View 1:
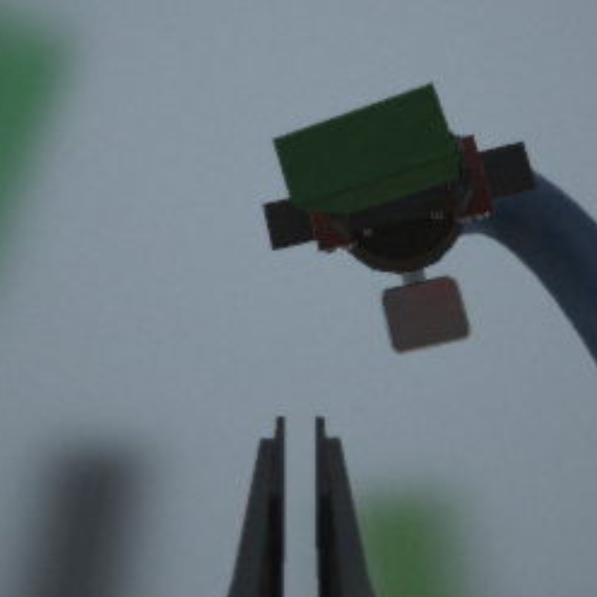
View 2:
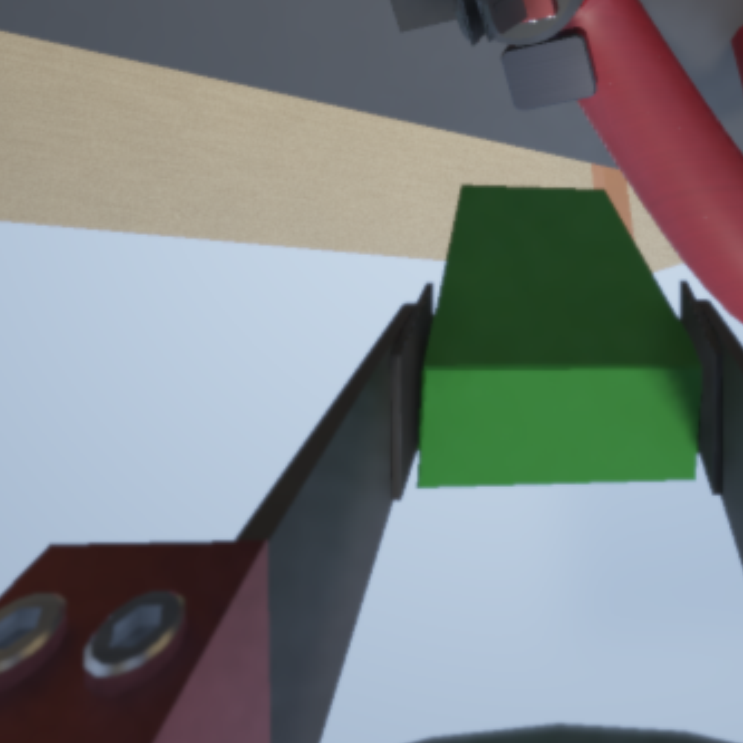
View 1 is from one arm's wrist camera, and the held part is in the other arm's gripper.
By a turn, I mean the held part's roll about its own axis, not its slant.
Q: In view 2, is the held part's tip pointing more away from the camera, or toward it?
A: Away
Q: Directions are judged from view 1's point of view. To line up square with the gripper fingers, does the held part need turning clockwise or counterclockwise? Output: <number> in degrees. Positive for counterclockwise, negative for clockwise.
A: -4
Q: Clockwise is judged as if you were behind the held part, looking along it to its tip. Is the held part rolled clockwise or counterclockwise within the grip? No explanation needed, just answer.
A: Clockwise
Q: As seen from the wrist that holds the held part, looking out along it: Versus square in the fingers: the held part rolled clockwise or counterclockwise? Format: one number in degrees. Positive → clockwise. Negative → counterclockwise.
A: +4
